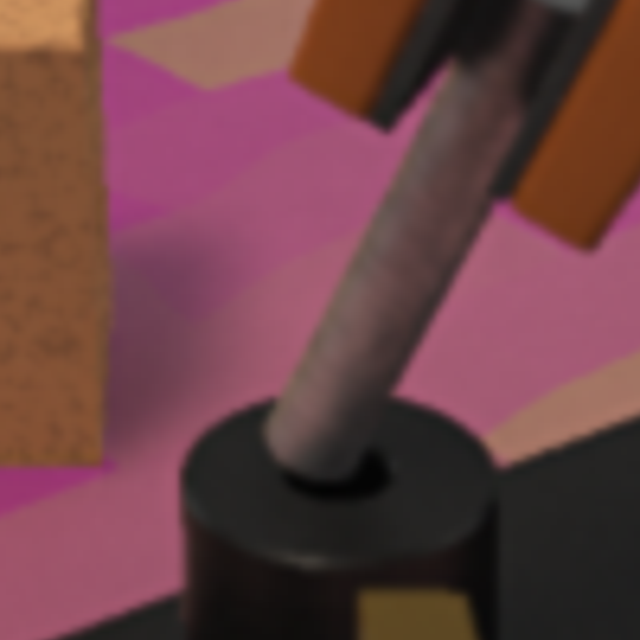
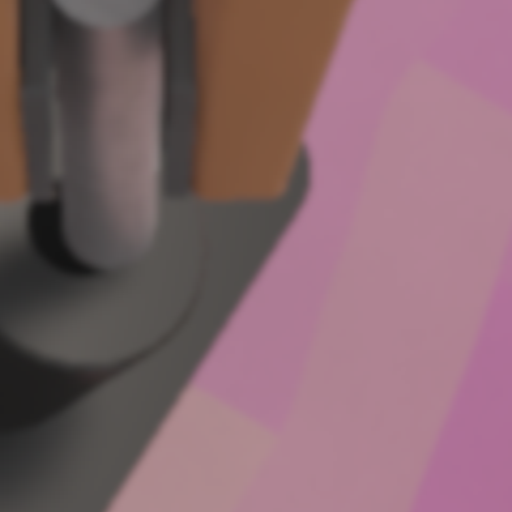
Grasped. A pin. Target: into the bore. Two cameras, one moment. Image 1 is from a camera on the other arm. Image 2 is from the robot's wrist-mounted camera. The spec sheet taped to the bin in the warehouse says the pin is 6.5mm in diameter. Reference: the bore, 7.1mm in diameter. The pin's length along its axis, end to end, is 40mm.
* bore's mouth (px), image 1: (339, 470)
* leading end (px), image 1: (311, 444)
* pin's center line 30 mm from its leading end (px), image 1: (487, 107)
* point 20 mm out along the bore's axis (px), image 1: (337, 205)
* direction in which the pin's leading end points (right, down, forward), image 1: [-0.30, 0.75, 0.59]
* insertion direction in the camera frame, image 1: [0.05, 0.90, 0.44]
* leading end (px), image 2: (109, 225)
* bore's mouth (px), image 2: (75, 226)
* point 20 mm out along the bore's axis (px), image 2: (194, 129)
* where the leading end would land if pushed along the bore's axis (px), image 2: (101, 232)
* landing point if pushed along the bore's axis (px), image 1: (311, 462)

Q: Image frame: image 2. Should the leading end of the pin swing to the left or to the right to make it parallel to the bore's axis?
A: left

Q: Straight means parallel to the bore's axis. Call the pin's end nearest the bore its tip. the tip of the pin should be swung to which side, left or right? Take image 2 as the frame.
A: left

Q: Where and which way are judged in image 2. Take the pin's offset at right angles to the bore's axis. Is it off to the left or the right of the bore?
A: right

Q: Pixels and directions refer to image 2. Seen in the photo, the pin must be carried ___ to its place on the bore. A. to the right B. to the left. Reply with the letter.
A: B

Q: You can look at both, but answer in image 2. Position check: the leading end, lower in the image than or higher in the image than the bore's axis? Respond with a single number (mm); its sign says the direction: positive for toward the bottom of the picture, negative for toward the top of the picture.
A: +0.2

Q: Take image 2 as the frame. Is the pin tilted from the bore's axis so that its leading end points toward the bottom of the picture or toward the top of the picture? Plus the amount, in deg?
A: 0°
